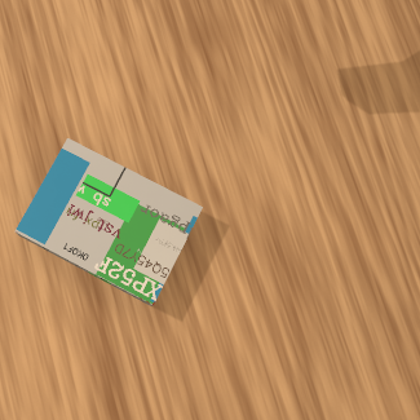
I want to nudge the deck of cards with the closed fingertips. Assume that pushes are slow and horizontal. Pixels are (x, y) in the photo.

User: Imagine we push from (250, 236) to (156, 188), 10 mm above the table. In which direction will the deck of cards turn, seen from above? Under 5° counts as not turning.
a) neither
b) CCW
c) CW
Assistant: b
